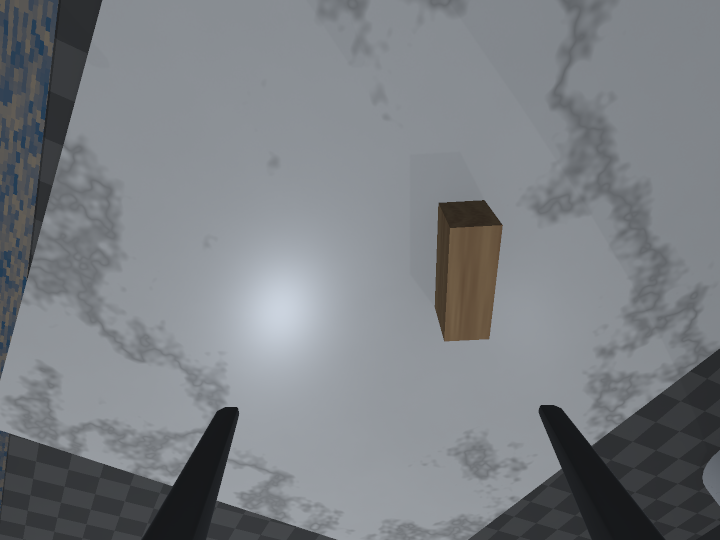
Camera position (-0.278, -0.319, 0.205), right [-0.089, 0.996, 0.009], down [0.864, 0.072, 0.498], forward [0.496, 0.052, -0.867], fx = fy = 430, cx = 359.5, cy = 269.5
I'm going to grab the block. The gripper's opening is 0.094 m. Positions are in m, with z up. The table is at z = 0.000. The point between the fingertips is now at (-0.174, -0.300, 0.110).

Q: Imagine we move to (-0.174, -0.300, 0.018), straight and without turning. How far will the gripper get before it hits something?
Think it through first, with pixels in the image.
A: Path of the gripper's tip: (389, 409) to (376, 265)
Height above the table: 0.110 m to 0.018 m
After 0.080 m, a finger hits the block at (486, 280).
Answer: About 0.080 m
